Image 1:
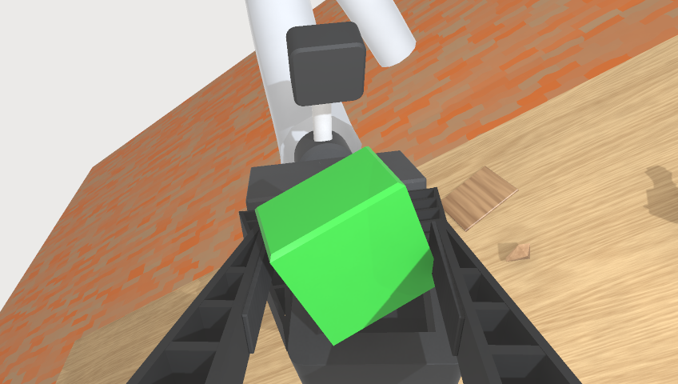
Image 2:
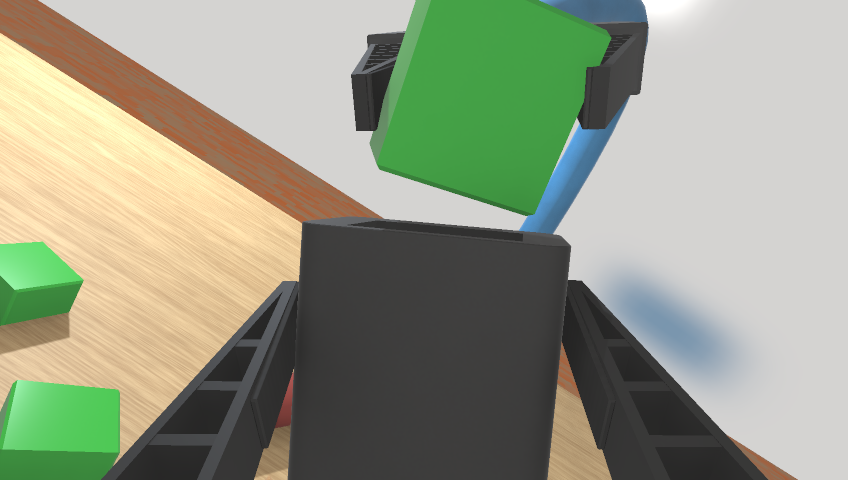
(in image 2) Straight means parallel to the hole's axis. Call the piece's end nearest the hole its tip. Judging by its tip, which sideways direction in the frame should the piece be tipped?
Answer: Right
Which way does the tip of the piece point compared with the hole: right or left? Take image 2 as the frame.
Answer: Left
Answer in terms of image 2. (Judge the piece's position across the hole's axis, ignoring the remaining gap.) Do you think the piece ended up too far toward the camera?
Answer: No
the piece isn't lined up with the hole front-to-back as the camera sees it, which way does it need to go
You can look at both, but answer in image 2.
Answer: forward, toward the camera
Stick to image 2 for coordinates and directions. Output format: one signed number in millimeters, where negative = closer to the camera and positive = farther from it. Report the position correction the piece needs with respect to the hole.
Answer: -2.4
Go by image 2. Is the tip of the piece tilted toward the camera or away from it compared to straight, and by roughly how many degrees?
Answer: Away from the camera, 11°
